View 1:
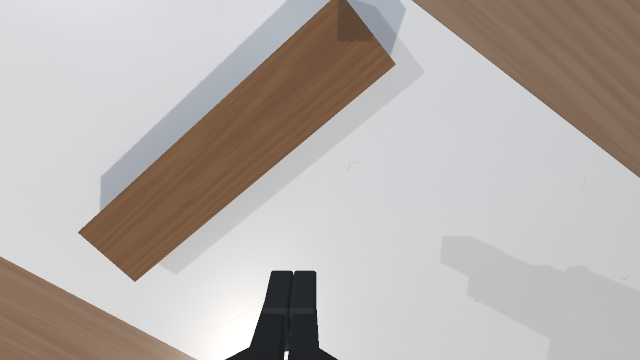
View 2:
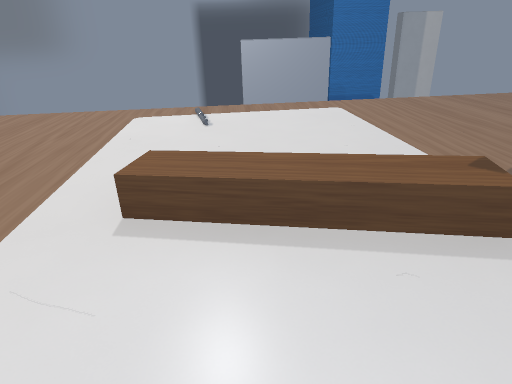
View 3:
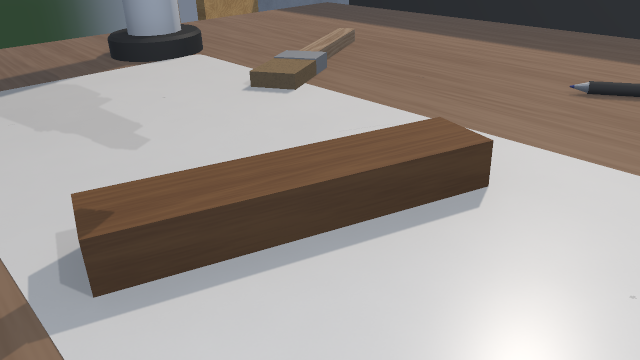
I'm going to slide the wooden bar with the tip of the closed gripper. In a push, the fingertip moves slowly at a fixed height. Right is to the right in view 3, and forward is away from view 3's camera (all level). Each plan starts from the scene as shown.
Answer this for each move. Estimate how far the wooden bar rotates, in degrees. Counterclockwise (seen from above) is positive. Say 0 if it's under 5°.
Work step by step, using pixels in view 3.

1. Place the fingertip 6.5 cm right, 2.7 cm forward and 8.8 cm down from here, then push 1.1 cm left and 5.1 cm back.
Center of mass: (300, 189)
Path: (371, 139) to (354, 183)
Looking along the push, its line passes 2.1 cm left of the center of mass.
Pushing on the left turns it clockwise.
Answer: -21

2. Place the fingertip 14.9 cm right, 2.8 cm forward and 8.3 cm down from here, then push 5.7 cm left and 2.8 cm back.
Center of mass: (300, 189)
Path: (537, 124) to (434, 148)
The line of the push goes through the center of mass.
That leaves almost no lever to turn it.
Answer: 0
